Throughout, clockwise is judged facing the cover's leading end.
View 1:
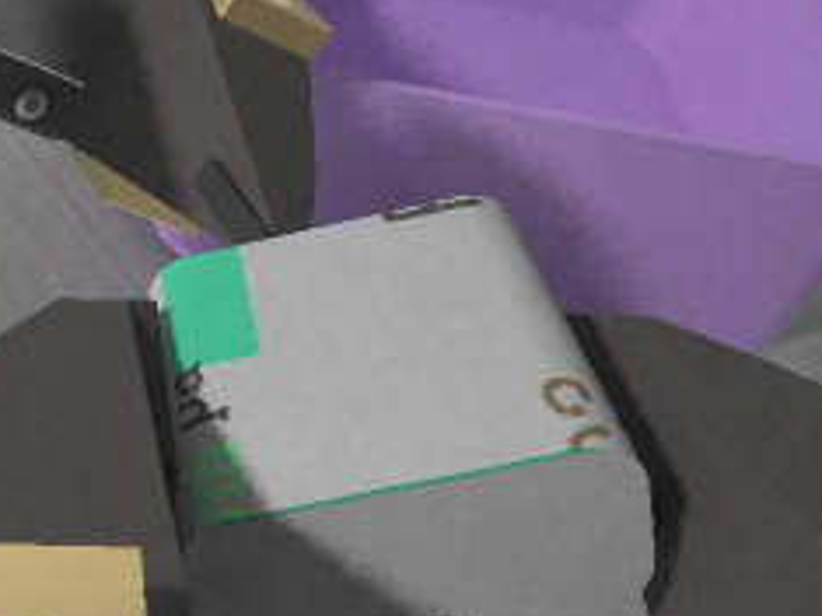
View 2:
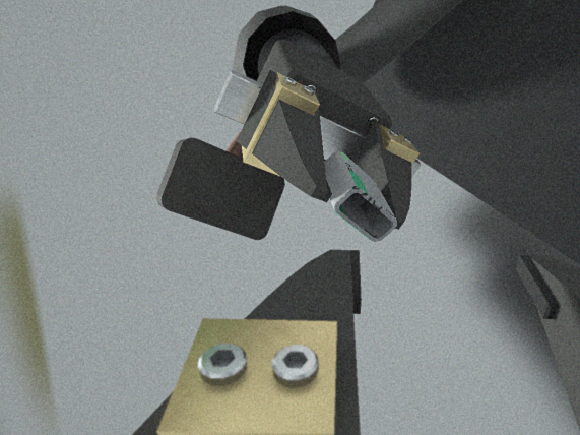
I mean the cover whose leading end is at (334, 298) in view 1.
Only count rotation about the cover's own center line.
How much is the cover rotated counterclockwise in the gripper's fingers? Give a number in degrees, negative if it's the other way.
-17.0
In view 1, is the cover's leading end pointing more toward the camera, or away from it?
Away
